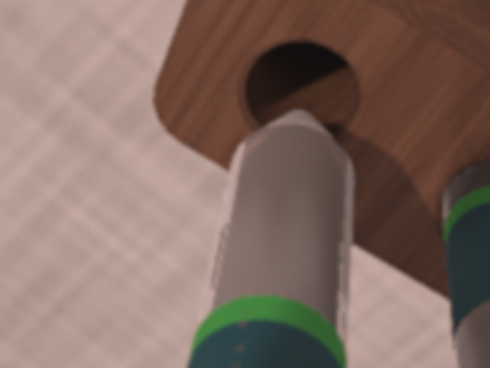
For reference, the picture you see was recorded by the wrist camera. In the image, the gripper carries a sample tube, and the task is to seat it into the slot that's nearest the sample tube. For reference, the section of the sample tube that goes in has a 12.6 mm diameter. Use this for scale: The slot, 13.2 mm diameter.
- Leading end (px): (299, 122)
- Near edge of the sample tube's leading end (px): (300, 110)
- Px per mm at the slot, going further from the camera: 7.9
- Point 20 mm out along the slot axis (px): (289, 194)
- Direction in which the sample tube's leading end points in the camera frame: [0.12, -0.36, 0.92]
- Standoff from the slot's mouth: 4.2 mm
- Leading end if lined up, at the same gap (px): (299, 114)
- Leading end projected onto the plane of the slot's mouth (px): (301, 104)
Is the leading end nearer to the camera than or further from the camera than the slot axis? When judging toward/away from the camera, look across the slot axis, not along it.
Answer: Further
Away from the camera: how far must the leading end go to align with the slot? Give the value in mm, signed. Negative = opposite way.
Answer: -1.0
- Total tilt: 0°
